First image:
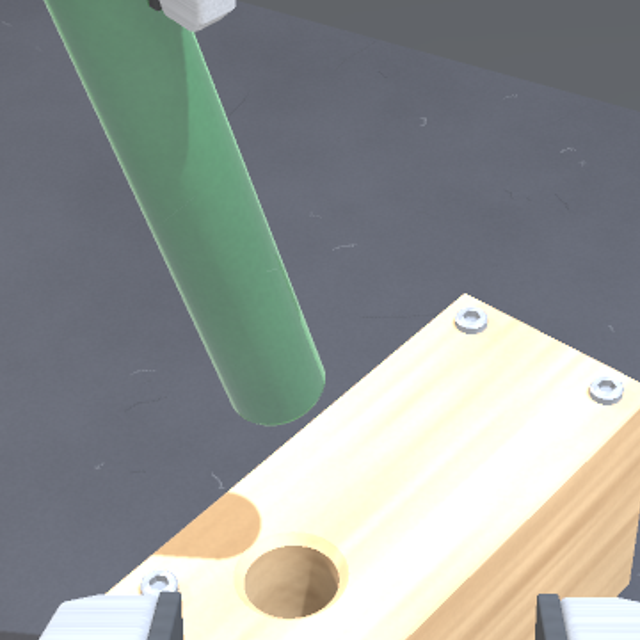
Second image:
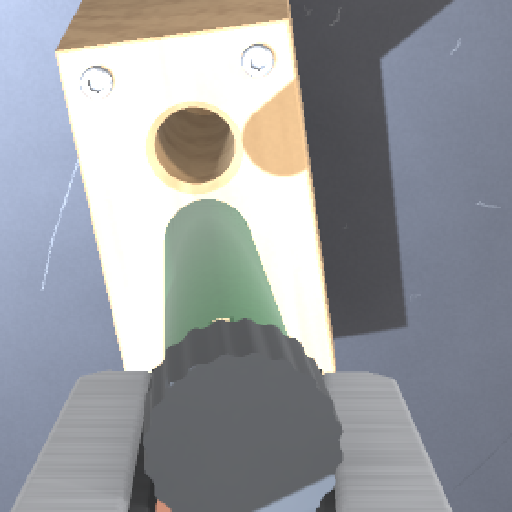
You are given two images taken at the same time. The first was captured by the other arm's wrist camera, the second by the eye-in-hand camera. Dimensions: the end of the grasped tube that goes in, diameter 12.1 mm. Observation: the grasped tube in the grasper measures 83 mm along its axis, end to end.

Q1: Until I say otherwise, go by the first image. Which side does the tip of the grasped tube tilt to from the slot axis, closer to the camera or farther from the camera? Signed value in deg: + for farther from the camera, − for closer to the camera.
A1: 4
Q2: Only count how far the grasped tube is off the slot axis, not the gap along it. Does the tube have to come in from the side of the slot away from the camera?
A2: Yes
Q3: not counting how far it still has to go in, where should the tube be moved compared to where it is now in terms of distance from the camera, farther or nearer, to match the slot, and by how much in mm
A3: nearer, 4 mm
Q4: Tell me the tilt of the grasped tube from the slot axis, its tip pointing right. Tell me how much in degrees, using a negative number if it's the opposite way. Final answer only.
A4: 13
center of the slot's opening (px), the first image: (291, 575)
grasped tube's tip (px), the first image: (279, 391)
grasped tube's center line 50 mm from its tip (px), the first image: (142, 68)
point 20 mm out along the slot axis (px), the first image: (282, 471)
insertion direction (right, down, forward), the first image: [0.00, 0.67, 0.74]
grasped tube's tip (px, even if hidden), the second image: (207, 241)
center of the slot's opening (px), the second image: (194, 148)
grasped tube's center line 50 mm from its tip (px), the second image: (224, 335)
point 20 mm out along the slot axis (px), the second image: (188, 195)
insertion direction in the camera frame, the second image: [-0.01, -0.45, 0.89]
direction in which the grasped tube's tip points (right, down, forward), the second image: [-0.08, -0.24, 0.97]
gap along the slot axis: 3.0 cm
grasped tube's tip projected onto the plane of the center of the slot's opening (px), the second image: (214, 166)
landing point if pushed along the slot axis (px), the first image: (292, 550)
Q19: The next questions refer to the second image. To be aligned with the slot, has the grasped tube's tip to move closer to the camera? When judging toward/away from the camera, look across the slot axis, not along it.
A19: yes
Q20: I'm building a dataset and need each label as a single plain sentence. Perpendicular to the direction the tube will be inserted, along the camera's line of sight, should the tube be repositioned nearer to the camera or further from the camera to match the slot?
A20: It should be repositioned nearer to the camera.
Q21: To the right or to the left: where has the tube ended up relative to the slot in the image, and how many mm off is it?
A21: To the right, 3 mm
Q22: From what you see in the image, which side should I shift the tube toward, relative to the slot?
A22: The left
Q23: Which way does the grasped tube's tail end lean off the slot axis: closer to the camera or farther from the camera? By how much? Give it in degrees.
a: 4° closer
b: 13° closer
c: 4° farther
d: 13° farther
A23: b
